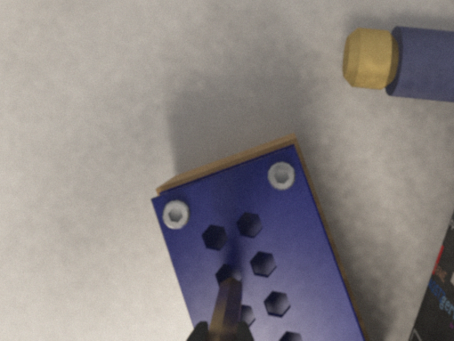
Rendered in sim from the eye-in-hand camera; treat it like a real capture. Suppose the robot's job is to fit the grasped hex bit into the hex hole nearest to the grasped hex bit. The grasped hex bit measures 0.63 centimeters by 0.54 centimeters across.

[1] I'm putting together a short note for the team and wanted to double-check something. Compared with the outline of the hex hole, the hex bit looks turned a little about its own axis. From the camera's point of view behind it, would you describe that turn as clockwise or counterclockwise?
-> Clockwise

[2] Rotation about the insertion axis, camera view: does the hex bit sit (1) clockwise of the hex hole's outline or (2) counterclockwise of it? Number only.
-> 1

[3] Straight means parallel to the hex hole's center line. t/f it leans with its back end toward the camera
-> true

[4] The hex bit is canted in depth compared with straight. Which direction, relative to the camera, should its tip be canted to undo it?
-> Toward the camera

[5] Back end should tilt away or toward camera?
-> away

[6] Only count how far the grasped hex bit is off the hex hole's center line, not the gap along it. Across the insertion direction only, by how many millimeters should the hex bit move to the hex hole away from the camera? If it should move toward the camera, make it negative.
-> -2.4 mm

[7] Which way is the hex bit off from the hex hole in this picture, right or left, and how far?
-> Right, 1.6 mm

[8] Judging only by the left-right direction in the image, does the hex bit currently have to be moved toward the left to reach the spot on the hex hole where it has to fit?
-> Yes

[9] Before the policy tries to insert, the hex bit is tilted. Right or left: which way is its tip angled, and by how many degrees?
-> Left, 2 degrees

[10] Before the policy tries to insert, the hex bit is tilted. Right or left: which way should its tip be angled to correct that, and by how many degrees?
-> Right, 2 degrees
